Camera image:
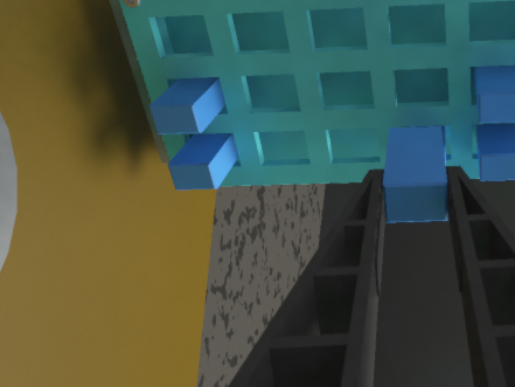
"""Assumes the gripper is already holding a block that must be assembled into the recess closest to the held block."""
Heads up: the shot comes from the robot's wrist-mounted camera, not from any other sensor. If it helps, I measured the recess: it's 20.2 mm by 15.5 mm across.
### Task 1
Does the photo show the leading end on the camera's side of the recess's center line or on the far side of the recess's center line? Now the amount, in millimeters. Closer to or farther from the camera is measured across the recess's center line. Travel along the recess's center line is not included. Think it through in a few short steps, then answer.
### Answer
Leading end at (415, 142), recess at (421, 88)
Gap along the axis ≈ 38.0 mm
Pushed straight in, it lands at (421, 92)
Its miss has a component of 4.7 px away from the camera
Scale that way ≈ 2.43 px/mm
Offset = 4.7 / 2.43 = 1.9 mm
Answer: far side, 1.9 mm
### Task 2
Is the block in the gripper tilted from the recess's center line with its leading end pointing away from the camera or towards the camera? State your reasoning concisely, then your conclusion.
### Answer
Leading end at (415, 142)
30 mm back along its center line: (415, 190)
If it were straight, that would be at (409, 198)
The difference has a component of 8.7 px towards the camera
At about 3.13 px/mm, that's 8.7 / 3.13 = 2.8 mm
Its rear end leans asin(2.8 / 30) = 5° that way, so its leading end points away from the camera
Answer: away
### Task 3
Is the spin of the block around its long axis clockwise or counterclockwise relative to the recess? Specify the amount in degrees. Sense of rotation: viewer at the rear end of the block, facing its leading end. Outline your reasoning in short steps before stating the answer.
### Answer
Across its leading end, its midline runs from (392, 143) to (439, 142)
Matched to the recess, that would run from (392, 144) to (439, 141)
So it's rolled about 2° clockwise
Answer: clockwise, 2°
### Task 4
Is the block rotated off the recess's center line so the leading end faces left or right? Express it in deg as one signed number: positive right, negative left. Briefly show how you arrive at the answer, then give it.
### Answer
Leading end at (415, 142)
30 mm back along its center line: (415, 190)
If it were straight, that would be at (409, 198)
The difference has a component of 5.1 px right
At about 3.78 px/mm, that's 5.1 / 3.78 = 1.3 mm
Its rear end leans asin(1.3 / 30) = 2° that way, so its leading end points left
Answer: -2
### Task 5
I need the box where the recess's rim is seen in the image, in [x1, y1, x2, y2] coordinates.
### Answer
[392, 67, 449, 107]
